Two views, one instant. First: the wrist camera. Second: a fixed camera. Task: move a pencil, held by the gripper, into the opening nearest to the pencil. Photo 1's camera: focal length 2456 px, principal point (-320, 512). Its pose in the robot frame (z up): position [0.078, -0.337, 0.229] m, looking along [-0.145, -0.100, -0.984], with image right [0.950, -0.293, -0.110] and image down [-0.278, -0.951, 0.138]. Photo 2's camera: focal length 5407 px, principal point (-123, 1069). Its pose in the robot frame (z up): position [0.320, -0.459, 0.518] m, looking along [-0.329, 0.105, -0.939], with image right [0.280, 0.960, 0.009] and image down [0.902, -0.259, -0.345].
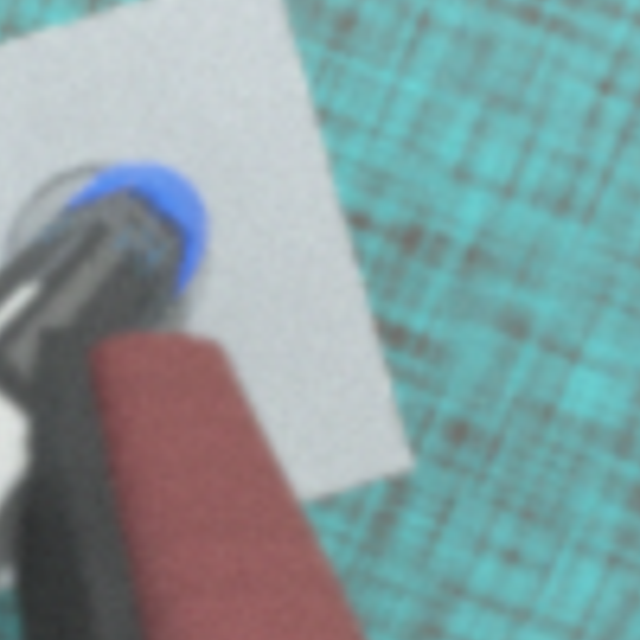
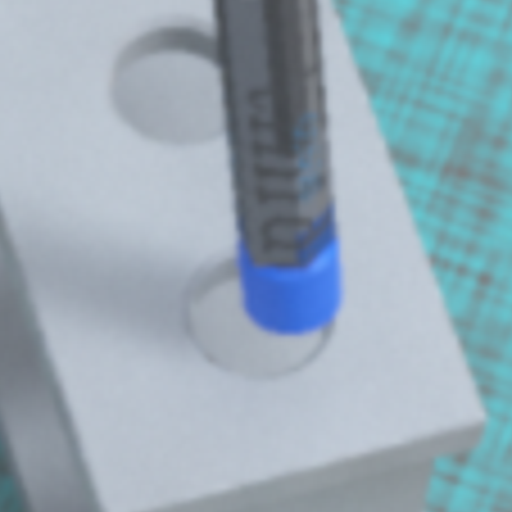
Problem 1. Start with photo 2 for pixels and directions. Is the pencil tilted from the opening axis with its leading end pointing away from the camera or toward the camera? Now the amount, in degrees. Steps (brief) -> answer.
Leading end at (293, 302)
30 mm back along its center line: (273, 96)
If it were straight, that would be at (319, 148)
The difference has a component of 49.5 px away from the camera
At about 9.43 px/mm, that's 49.5 / 9.43 = 5.2 mm
Its back end leans asin(5.2 / 30) = 10° that way, so its leading end points toward the camera
=> toward, 10°
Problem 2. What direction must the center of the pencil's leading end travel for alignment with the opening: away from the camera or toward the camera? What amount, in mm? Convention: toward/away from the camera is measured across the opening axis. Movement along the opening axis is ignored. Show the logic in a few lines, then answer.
Leading end at (293, 302), opening at (259, 309)
Gap along the axis ≈ 5.7 mm
Pushed straight in, it lands at (288, 330)
Its miss has a component of 15.8 px toward the camera
Scale that way ≈ 8.98 px/mm
Offset = 15.8 / 8.98 = 1.8 mm
=> away, 1.8 mm
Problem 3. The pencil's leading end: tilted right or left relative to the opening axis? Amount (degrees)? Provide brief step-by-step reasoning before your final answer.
Leading end at (293, 302)
30 mm back along its center line: (273, 96)
If it were straight, that would be at (319, 148)
The difference has a component of 53.8 px left
At about 10.77 px/mm, that's 53.8 / 10.77 = 5.0 mm
Its back end leans asin(5.0 / 30) = 10° that way, so its leading end points right
=> right, 10°
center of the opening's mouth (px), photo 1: (103, 265)
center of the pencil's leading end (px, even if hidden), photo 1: (141, 228)
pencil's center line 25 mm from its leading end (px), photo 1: (88, 292)
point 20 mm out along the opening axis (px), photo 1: (121, 277)
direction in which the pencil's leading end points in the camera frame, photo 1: [0.30, -0.27, 0.91]
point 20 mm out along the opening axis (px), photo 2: (274, 210)
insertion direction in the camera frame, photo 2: [-0.01, 0.34, 0.94]
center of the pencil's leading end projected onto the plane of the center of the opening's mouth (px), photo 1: (135, 226)
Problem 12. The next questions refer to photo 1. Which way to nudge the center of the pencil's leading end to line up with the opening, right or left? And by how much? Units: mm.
left, 2.2 mm
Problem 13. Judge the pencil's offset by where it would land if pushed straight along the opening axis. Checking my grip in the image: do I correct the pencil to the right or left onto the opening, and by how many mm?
Left, 2.2 mm
